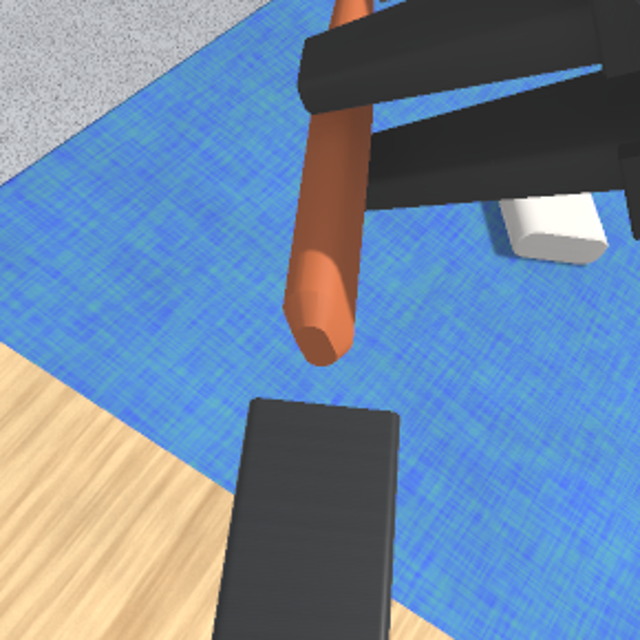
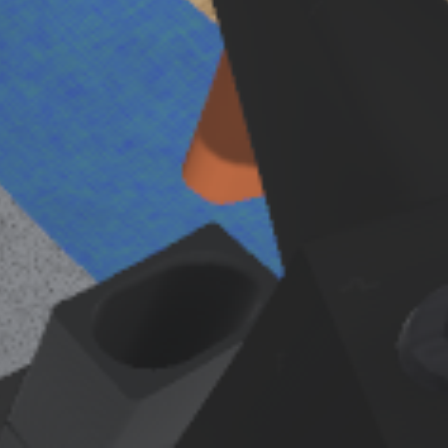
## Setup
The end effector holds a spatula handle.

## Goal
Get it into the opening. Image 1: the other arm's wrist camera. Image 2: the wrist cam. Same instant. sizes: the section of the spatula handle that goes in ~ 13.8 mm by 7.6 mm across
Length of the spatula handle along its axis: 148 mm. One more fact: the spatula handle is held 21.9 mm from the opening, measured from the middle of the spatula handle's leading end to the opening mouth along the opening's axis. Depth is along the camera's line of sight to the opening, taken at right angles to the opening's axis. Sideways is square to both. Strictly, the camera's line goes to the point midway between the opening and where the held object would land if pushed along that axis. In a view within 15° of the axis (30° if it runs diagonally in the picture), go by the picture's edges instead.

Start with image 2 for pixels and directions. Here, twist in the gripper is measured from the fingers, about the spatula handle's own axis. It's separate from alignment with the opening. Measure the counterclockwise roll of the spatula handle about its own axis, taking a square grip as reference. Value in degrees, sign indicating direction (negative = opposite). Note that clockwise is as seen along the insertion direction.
0
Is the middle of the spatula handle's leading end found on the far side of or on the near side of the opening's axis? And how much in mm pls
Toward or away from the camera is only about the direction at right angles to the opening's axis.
4.4 mm to the far side
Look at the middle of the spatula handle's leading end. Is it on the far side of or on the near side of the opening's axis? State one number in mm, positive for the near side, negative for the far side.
-4.4
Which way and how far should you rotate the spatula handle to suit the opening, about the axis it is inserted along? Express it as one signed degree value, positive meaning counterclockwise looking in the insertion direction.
+23°
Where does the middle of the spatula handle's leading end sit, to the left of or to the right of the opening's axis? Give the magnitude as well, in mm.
0.3 mm right
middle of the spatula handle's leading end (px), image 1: [315, 346]
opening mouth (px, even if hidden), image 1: [319, 464]
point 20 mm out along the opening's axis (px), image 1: [332, 340]
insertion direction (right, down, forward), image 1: [-0.04, 0.78, -0.63]
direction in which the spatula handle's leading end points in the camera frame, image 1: [-0.04, 0.78, -0.63]
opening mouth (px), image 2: [177, 308]
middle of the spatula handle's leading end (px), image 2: [239, 184]
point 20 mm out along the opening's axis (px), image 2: [219, 222]
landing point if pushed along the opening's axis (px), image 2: [193, 281]
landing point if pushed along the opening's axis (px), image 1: [300, 480]
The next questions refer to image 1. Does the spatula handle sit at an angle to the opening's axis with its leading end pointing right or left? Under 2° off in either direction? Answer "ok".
ok
